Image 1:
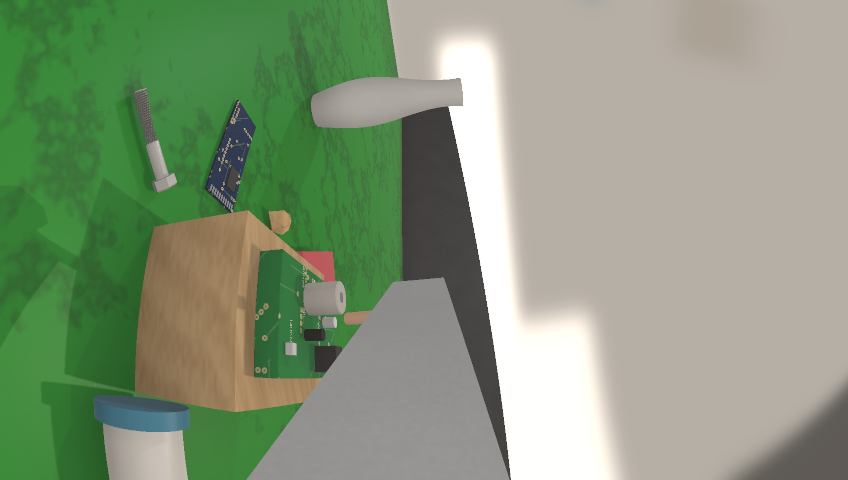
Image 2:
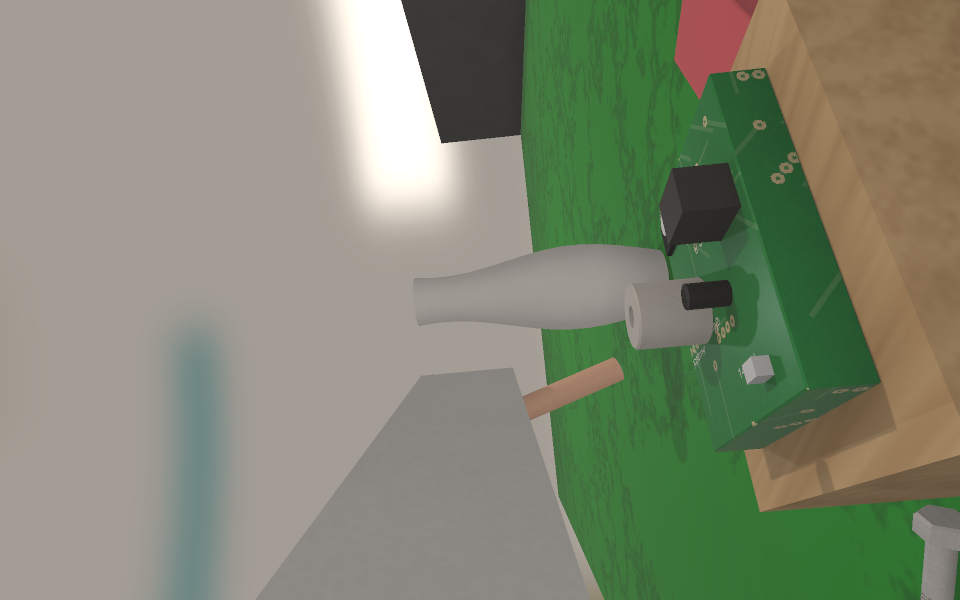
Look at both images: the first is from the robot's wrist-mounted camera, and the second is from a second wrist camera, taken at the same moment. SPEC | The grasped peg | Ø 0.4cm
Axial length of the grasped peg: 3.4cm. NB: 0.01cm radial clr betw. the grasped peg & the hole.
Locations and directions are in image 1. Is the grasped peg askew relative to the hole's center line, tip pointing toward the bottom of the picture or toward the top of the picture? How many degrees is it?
Down, 1.8°
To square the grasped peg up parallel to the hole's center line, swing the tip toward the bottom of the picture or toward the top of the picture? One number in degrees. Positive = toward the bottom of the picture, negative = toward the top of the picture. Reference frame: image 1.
-1.8
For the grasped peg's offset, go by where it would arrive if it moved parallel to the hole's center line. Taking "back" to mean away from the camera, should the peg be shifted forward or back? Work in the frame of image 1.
back
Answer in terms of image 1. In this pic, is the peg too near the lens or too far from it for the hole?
Too near
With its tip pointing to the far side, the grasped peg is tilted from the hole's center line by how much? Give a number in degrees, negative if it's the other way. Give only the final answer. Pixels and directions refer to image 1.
+19.1
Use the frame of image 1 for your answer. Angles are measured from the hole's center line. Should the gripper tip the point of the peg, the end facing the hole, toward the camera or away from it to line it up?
Toward the camera
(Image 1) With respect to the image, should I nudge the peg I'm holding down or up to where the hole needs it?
up
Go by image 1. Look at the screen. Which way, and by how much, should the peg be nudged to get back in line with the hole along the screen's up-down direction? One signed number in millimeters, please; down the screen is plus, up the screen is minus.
-7.6 mm
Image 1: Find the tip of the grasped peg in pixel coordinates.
(347, 318)
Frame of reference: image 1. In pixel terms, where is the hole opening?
(341, 297)
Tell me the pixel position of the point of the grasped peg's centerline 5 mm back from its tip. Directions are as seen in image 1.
(359, 317)
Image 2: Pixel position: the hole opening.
(631, 317)
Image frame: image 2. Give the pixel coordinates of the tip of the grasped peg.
(617, 368)
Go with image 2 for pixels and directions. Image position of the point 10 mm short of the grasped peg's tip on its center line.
(563, 392)
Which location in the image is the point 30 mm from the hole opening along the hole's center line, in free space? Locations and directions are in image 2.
(475, 331)
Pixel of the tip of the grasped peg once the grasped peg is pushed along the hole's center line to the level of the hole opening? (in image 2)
(655, 365)
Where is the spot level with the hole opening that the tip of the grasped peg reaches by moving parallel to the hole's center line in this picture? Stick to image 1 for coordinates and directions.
(329, 319)
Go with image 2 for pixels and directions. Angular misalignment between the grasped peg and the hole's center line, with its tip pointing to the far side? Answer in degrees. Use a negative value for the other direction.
+8.7
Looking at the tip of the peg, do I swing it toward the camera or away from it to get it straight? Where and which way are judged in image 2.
Toward
